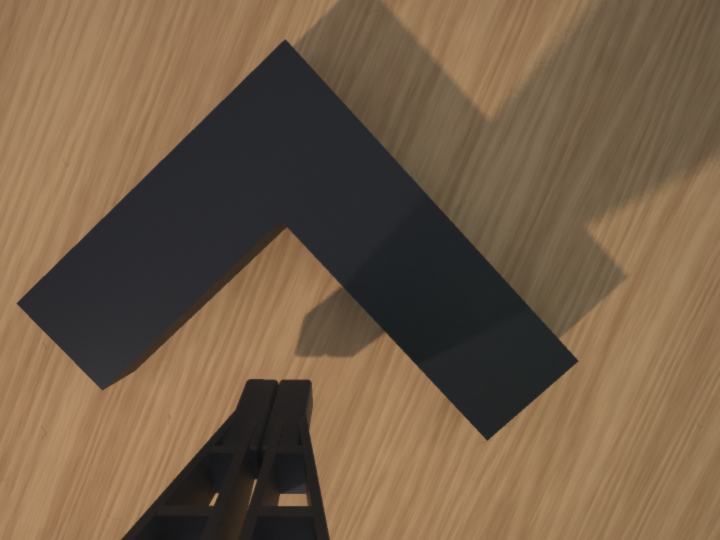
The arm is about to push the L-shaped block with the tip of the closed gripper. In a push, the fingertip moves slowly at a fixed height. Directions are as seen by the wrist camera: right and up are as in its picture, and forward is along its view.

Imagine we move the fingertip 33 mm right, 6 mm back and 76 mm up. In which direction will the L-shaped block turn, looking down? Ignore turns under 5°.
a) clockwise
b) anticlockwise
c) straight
b
